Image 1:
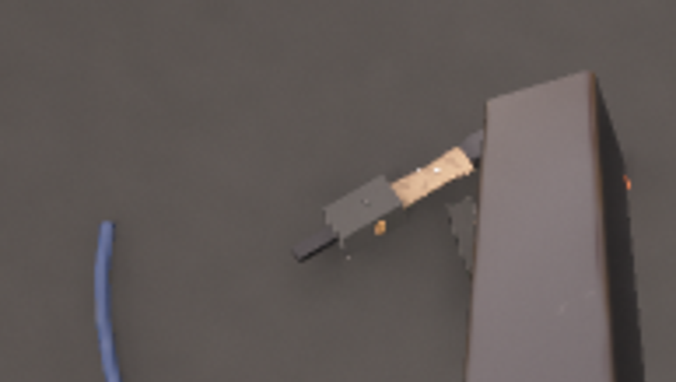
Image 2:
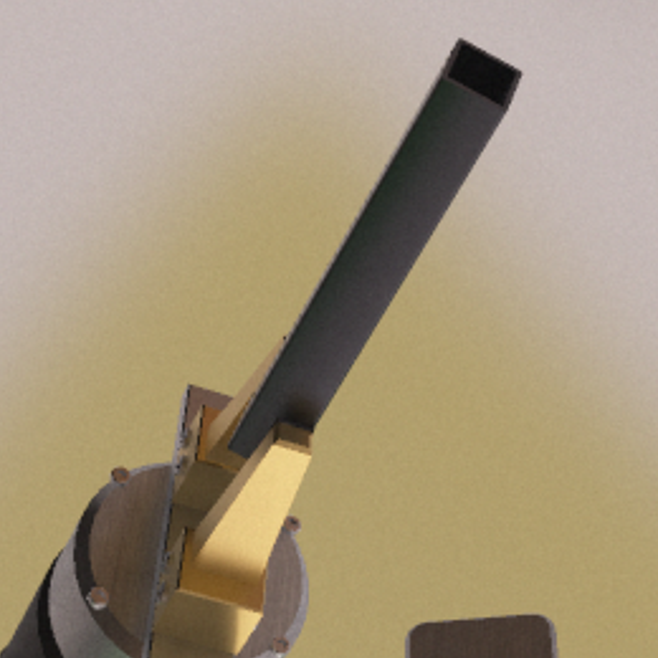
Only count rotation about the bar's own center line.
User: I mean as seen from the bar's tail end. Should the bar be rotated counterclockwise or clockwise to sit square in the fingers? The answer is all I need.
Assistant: Clockwise
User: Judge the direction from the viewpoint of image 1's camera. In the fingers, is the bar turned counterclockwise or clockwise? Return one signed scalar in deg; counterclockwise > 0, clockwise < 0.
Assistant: 15
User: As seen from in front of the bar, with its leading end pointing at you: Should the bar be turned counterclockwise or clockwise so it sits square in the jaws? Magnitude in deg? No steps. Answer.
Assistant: Counterclockwise, 15°
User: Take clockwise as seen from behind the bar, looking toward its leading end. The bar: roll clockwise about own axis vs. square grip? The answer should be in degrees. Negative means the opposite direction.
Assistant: -15
